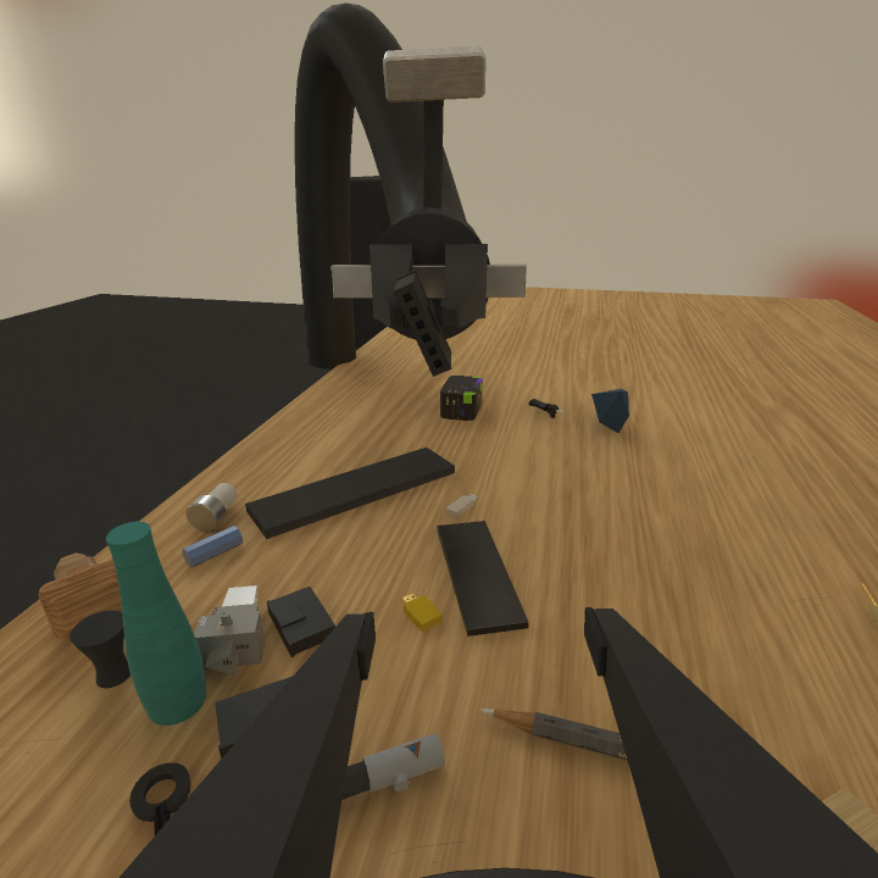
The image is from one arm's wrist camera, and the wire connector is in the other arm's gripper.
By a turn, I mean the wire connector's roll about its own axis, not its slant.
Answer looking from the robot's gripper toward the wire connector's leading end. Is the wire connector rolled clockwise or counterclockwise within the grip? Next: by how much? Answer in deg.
clockwise, 23°
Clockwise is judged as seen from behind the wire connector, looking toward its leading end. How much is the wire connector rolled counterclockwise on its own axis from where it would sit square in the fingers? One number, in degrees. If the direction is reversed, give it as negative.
-23
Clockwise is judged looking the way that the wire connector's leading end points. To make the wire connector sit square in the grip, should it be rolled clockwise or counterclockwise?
counterclockwise
